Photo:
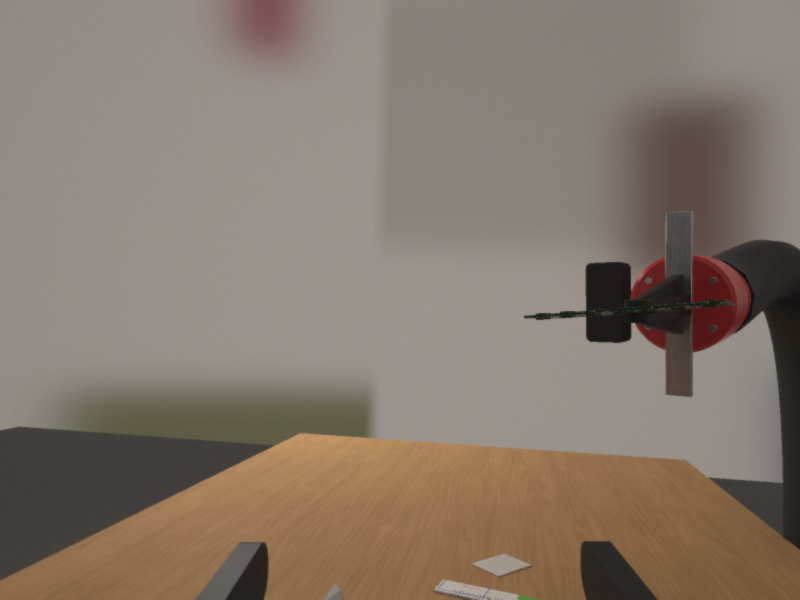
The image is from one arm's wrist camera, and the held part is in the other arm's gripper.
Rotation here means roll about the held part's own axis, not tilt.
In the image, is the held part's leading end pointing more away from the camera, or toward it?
toward
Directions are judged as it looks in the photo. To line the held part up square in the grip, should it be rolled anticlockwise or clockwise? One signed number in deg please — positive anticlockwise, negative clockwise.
-6
